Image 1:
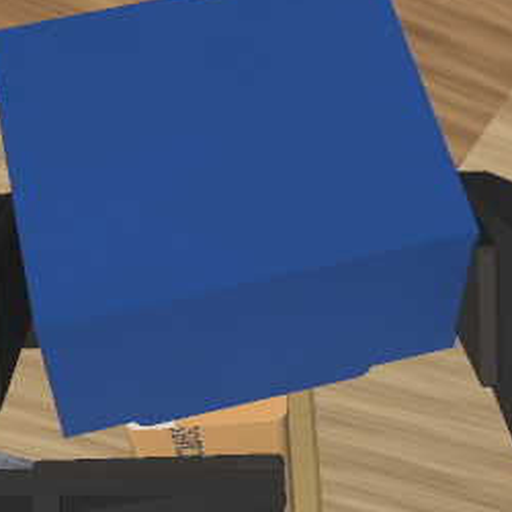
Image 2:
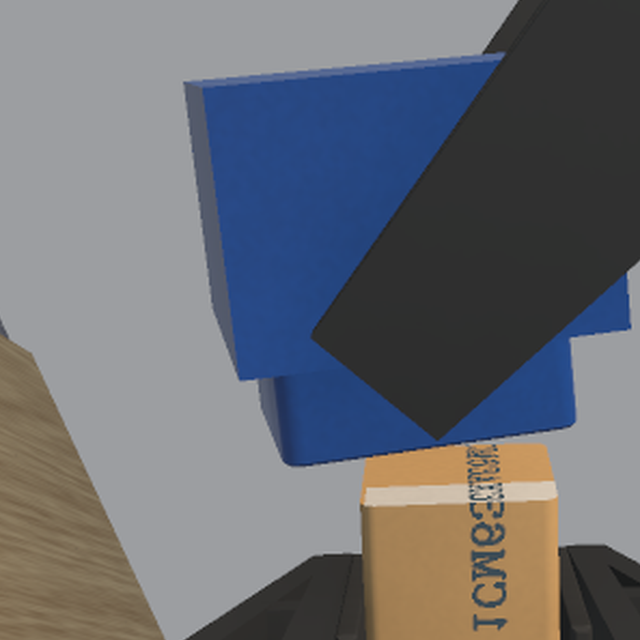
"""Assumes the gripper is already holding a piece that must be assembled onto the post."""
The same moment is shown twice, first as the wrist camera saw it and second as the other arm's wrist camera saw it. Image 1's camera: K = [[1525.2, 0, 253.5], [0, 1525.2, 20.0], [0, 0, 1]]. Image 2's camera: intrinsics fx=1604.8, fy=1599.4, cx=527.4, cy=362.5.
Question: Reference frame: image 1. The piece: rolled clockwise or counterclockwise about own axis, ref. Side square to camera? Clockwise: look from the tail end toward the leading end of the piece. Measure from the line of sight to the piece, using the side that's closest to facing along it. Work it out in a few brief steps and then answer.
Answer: Across its leading end, its midline runs from [109, 319] to [342, 267]
Square to the camera, that would run from [107, 299] to [346, 286]
So it's rolled about 11° counterclockwise
Final answer: counterclockwise
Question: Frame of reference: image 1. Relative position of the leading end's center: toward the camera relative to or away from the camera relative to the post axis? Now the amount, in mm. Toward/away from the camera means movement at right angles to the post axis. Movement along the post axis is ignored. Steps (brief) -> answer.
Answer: Image 1: leading end at [227, 292], post at [203, 348]
Image 2: leading end at [410, 416], post at [457, 472]
Let g be the gap along the axis, d the offset away from image 1's camera, and s the offset to the right in image 1
s ≈ 3.3 mm
In image 1 it looks 4.9 mm out along the axis: 0.38 g + 0.93 d - 0.03 s = 4.9
In image 2 it looks 5.0 mm out along the axis: 0.95 g - 0.04 d + 0.3 s = 5.0
Solving: g = 4.4 mm, d = 3.6 mm
Final answer: away, 3.6 mm
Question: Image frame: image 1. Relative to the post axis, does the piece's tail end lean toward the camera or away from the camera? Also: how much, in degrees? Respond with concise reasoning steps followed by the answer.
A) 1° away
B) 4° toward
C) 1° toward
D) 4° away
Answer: If it were straight, the piece would be seen about 24° from end-on
It's seen about 28° from end-on
Its tail end leans 28 - 24 = 4° away from the camera, so its leading end points toward the camera
Final answer: D
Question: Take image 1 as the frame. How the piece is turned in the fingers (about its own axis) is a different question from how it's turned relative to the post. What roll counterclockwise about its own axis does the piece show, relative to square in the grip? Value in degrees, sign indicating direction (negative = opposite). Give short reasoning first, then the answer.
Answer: Across its leading end, its midline runs from [109, 319] to [342, 267]
Square in the fingers, that would run from [107, 298] to [346, 286]
So it's rolled about 11° counterclockwise
Final answer: 11
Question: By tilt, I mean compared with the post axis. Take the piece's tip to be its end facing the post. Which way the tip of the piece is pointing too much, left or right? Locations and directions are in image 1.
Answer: It points too much to the left.
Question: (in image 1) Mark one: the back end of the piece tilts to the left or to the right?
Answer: right
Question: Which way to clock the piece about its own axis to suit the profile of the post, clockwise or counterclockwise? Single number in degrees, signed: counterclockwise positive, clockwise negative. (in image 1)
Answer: -11
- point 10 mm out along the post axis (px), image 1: [195, 308]
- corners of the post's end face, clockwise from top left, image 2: [367, 448], [545, 442], [558, 499], [359, 506]
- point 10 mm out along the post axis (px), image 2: [454, 360]
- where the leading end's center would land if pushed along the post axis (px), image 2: [412, 464]
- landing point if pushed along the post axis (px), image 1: [229, 310]
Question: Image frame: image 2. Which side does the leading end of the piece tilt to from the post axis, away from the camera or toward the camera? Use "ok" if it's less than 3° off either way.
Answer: ok
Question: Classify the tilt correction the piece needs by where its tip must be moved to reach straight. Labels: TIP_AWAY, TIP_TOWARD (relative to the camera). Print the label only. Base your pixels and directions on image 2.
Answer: TIP_AWAY
